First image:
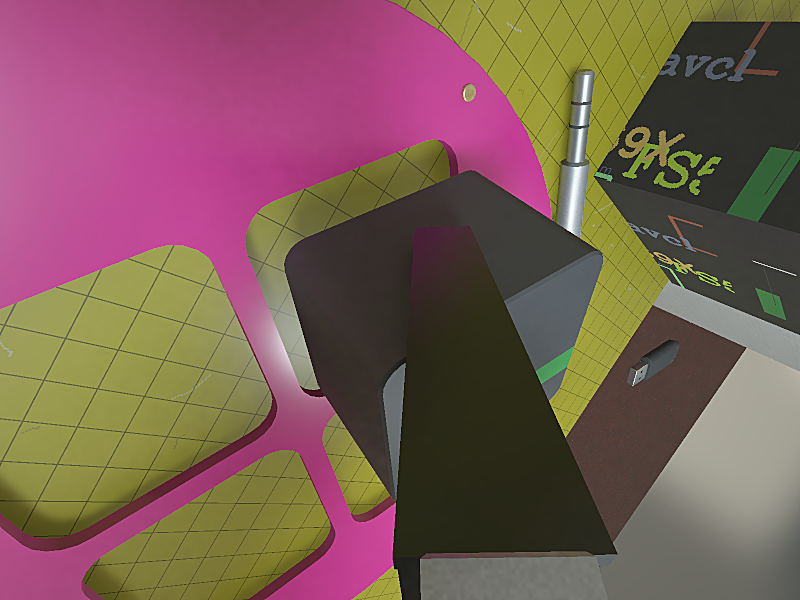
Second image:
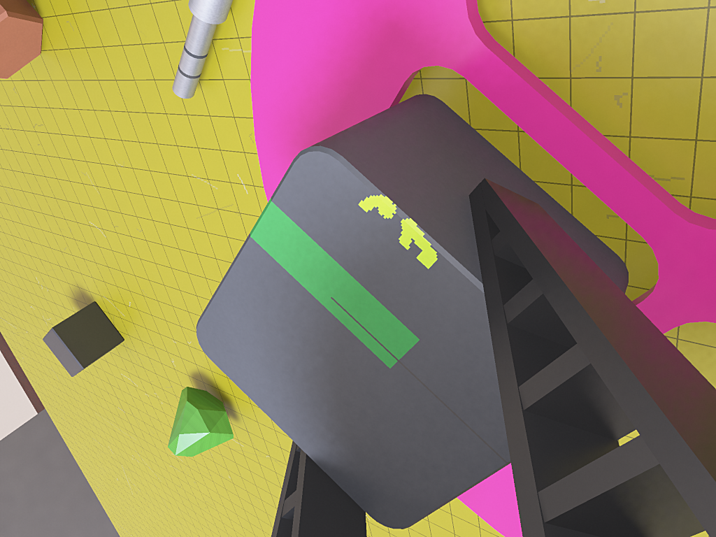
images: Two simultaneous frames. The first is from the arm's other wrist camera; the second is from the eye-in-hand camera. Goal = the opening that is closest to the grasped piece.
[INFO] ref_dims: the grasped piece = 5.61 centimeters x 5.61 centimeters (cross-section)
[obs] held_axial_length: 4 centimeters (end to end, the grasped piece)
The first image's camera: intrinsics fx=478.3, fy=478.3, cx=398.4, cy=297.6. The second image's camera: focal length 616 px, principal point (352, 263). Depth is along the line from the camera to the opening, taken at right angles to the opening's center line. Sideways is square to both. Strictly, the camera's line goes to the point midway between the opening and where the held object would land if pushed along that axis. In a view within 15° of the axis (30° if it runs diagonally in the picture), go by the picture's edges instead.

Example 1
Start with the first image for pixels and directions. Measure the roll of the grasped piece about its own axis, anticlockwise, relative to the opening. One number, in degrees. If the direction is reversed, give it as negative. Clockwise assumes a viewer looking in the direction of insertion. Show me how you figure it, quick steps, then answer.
Across its leading end, its midline runs from (304, 332) to (472, 249)
Matched to the opening, that would run from (304, 332) to (472, 249)
So it's rolled about 0°
=> 0

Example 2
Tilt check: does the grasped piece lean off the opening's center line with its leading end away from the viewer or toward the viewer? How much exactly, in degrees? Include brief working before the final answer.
If it were straight, the grasped piece would be seen about 43° from end-on
It's seen about 52° from end-on
Its rear end leans 52 - 43 = 9° away from the viewer, so its leading end points toward the viewer
=> Toward, 9°

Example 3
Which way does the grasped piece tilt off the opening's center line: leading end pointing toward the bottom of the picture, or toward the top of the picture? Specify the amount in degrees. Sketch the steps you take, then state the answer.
Leading end at (395, 287)
10 mm back along its center line: (416, 309)
If it were straight, that would be at (416, 303)
The difference has a component of 5.3 px toward the bottom of the picture
At about 3.85 px/mm, that's 5.3 / 3.85 = 1.4 mm
Its rear end leans asin(1.4 / 10) = 8° that way, so its leading end points toward the top of the picture
=> Up, 8°

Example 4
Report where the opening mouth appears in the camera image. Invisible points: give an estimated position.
(378, 275)

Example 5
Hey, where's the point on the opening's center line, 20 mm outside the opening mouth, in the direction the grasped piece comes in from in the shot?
(419, 305)

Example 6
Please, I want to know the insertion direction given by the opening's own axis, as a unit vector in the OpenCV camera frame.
[-0.56, -0.42, 0.71]

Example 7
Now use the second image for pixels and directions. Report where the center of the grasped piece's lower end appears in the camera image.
(444, 266)

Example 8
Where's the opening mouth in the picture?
(462, 248)

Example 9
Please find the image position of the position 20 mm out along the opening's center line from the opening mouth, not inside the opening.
(416, 294)

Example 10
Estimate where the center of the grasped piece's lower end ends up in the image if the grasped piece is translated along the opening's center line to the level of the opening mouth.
(462, 247)

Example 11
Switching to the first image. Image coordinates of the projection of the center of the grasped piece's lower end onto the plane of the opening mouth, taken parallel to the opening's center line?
(378, 275)
